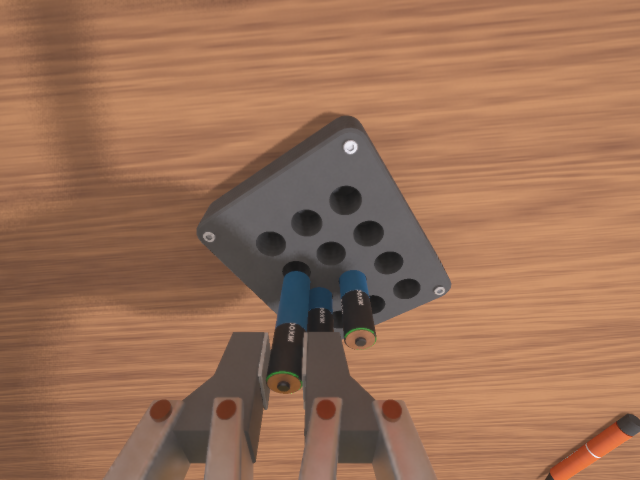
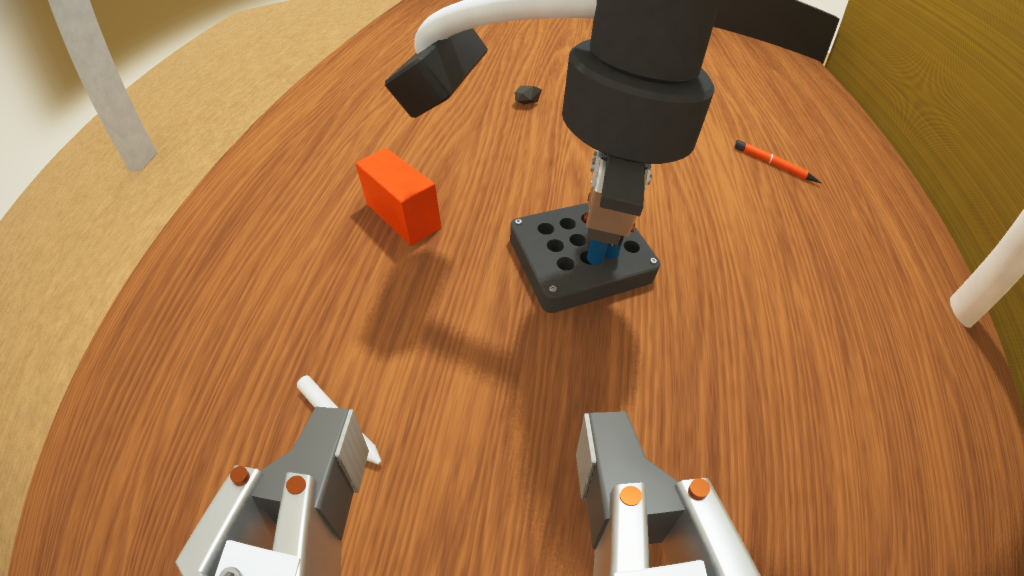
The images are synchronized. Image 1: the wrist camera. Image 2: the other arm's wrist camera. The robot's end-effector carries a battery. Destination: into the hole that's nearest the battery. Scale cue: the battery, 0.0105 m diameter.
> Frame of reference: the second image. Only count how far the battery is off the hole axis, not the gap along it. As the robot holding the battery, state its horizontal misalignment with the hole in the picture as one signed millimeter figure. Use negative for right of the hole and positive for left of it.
-4.1 mm
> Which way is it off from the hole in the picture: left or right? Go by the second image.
Right
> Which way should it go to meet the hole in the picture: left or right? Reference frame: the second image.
Left
